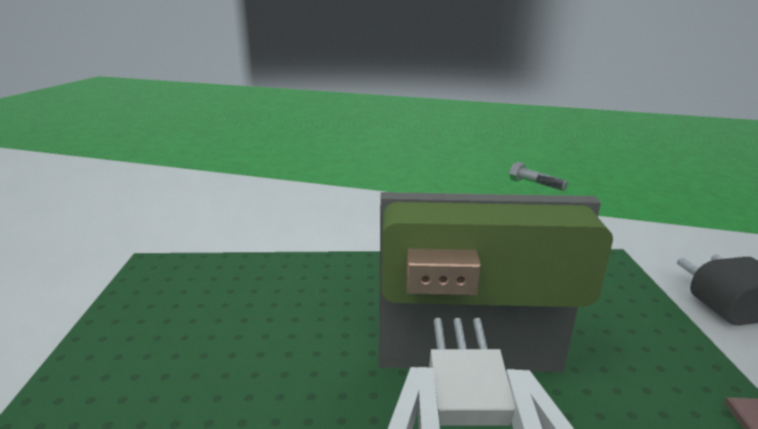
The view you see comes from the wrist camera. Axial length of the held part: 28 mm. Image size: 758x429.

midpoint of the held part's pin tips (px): (457, 320)
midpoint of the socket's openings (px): (443, 280)
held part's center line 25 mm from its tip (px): (473, 407)
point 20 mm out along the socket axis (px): (450, 323)
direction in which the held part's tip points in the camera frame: [-0.01, -0.57, 0.82]

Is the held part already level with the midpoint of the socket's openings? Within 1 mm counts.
no
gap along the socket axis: 17.6 mm
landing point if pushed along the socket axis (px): (450, 282)
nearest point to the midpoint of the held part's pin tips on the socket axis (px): (449, 317)

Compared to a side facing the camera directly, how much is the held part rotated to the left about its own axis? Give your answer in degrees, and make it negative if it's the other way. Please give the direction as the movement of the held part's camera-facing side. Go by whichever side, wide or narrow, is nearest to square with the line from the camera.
-12.6

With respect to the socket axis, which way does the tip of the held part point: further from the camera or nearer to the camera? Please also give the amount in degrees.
nearer, 9.7°

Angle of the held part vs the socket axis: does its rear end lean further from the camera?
yes

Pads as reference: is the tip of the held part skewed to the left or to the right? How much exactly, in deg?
left, 2.0°

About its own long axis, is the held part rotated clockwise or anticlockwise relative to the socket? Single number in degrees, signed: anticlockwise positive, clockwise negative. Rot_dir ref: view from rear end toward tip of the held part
0.0

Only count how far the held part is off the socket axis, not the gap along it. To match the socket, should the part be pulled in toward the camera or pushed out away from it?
Pulled in

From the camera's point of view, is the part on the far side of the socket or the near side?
The far side
